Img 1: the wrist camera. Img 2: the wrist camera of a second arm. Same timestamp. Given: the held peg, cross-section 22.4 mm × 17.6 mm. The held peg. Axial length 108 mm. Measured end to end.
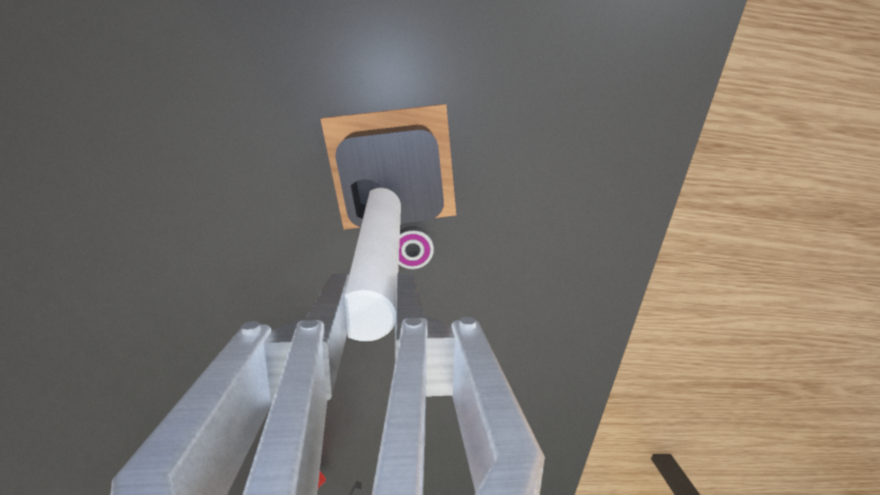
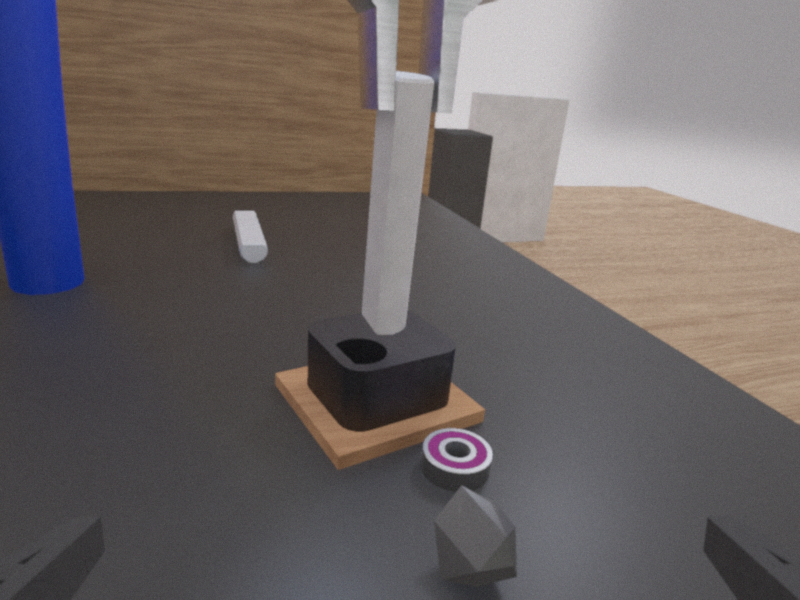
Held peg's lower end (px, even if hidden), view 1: (381, 205)
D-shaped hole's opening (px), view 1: (366, 199)
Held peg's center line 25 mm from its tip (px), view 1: (379, 222)
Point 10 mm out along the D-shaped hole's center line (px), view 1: (365, 204)
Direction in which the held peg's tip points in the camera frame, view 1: [-0.07, -0.46, 0.88]
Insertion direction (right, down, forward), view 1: [-0.09, -0.39, 0.92]
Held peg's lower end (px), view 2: (381, 323)
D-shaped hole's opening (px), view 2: (359, 350)
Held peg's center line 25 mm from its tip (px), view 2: (385, 275)
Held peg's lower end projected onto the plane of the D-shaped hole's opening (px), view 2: (379, 347)
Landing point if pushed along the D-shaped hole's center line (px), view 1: (382, 199)
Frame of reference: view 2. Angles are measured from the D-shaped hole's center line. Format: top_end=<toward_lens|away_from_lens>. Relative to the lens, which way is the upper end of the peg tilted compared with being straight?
top_end=toward_lens
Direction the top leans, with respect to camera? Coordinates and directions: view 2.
Toward the camera.
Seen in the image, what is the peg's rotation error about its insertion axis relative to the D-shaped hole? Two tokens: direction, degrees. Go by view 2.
clockwise 8
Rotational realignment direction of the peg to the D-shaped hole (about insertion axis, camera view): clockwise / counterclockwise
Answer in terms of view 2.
counterclockwise
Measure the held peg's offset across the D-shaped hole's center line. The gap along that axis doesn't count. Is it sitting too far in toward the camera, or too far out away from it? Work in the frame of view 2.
Too far out away from it
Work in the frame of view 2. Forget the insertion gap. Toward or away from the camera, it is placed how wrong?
Too far away from the camera
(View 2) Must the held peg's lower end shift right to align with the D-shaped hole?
No
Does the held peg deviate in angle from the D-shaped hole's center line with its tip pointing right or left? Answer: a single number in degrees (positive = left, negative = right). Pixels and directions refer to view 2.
1
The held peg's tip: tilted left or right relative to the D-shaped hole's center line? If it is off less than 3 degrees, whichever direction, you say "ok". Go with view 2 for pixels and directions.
ok
